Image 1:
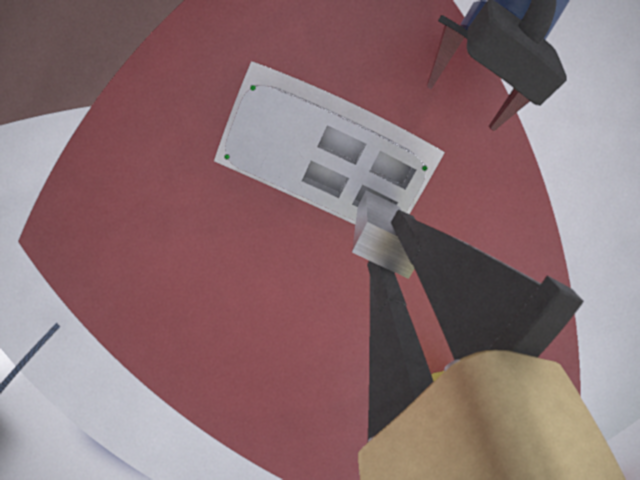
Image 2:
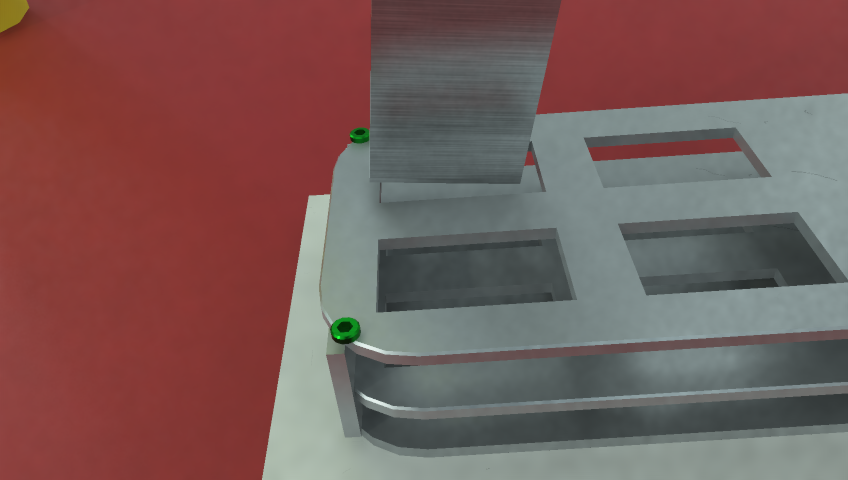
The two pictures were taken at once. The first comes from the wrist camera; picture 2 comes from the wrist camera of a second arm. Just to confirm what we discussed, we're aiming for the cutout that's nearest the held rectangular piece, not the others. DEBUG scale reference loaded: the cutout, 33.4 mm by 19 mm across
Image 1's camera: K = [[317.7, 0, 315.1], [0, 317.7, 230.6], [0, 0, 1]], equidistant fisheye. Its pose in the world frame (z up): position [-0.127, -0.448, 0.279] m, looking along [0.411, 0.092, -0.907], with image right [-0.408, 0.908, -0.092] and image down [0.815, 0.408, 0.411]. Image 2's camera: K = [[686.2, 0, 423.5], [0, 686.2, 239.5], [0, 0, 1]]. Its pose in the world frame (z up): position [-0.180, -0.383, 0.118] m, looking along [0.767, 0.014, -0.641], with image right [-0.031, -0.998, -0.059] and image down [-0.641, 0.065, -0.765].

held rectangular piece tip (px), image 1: [378, 207]
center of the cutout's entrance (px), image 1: [375, 203]
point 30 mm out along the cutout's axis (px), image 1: [378, 217]
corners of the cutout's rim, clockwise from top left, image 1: [362, 184], [398, 202], [387, 221], [351, 204]
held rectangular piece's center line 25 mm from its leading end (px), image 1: [380, 213]
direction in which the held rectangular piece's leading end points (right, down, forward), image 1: [0.15, -0.25, 0.96]
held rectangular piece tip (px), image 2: [442, 157]
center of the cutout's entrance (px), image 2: [459, 170]
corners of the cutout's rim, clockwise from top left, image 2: [380, 151], [531, 141], [546, 191], [379, 202]
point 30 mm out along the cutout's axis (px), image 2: [455, 34]
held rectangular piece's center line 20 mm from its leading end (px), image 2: [451, 75]
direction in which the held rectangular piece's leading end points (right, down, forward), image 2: [-0.06, 0.68, 0.73]
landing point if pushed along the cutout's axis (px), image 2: [443, 168]
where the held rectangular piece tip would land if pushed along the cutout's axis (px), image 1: [378, 206]

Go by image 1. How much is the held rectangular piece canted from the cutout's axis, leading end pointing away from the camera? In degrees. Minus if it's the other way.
+10

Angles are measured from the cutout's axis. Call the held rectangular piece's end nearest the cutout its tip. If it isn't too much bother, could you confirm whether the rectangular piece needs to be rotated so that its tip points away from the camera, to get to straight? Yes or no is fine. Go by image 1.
No

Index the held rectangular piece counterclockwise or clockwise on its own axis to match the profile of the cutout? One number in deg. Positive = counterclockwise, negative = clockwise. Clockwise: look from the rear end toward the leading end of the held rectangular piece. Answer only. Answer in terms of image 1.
-1

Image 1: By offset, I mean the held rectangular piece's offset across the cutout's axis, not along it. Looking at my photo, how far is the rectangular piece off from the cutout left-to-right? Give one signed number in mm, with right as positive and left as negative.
+1.8 mm

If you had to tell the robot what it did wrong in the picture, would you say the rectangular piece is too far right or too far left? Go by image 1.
I'd say it's too far right.

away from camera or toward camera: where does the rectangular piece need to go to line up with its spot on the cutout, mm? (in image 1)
toward camera, 3.0 mm

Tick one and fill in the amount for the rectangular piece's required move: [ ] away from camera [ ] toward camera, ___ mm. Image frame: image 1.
Toward camera, 3.0 mm

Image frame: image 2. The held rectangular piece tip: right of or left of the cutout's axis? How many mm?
3.4 mm left

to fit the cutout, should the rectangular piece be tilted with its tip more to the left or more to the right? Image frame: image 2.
right
